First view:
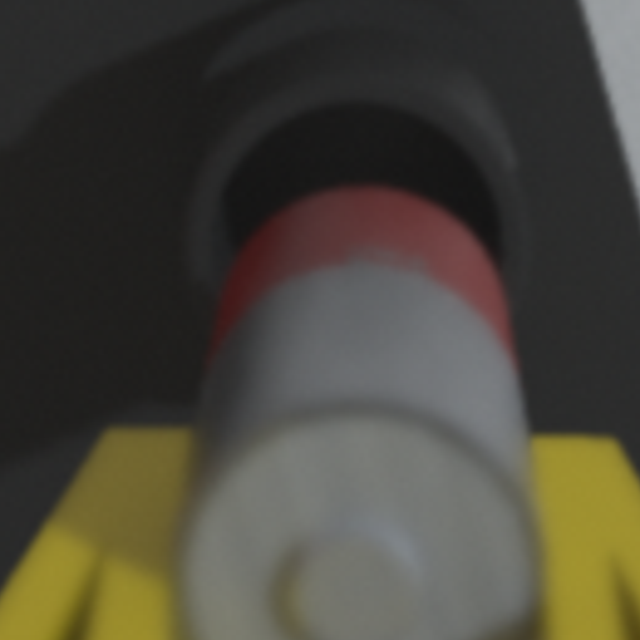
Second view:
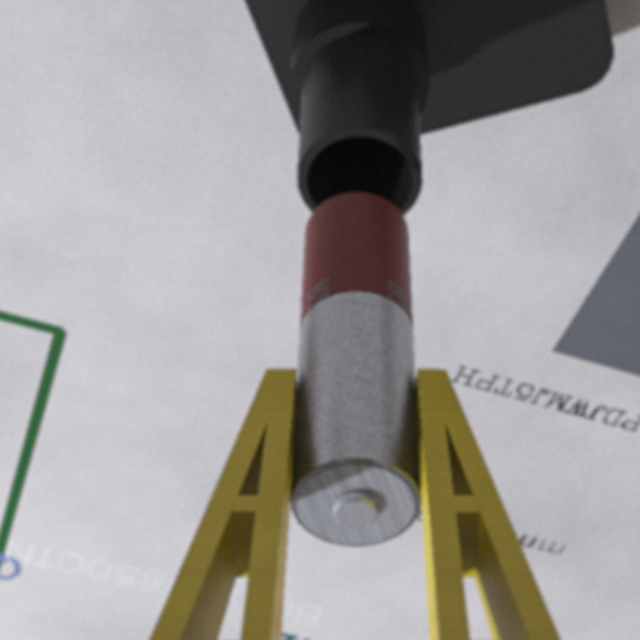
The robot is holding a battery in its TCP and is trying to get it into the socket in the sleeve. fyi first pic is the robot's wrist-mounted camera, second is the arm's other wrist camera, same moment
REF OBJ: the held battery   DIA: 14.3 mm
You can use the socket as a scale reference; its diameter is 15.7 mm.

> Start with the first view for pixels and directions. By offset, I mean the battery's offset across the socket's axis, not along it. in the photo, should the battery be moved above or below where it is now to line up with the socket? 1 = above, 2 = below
1
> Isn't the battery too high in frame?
No
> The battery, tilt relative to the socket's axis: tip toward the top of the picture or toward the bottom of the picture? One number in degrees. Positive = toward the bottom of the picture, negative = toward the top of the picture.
-1
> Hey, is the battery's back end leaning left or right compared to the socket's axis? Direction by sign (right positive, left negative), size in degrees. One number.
0
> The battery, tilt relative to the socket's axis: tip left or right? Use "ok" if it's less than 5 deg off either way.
ok
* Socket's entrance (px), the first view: (357, 247)
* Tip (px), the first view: (362, 328)
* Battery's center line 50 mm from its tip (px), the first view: (358, 585)
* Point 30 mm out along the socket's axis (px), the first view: (353, 346)
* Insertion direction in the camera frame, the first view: [0.00, -0.19, 0.98]
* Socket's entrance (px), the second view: (359, 181)
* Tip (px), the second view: (356, 234)
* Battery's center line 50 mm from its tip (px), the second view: (355, 506)
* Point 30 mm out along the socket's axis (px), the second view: (359, 315)
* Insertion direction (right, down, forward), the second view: [-0.01, -0.70, 0.72]
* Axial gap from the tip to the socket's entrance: 15 mm
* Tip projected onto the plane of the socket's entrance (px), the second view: (357, 171)
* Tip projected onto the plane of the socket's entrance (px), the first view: (363, 280)
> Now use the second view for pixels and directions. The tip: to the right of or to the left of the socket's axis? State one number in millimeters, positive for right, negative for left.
0
